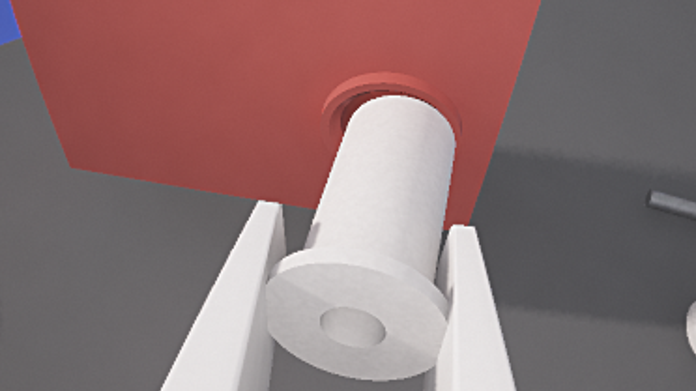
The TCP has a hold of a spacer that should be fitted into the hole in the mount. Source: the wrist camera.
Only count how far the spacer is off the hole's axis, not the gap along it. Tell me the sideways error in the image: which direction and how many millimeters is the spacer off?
Right, 1.6 mm

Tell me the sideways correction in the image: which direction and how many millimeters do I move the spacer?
Left, 1.6 mm

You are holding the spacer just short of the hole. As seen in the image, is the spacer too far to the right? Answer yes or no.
Yes

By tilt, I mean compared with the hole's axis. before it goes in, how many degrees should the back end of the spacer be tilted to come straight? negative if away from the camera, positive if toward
-9°

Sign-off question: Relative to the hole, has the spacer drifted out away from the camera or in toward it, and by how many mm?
In toward the camera, 5.9 mm

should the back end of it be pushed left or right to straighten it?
right

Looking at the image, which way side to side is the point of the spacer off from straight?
Right

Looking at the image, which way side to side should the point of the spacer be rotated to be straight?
Left
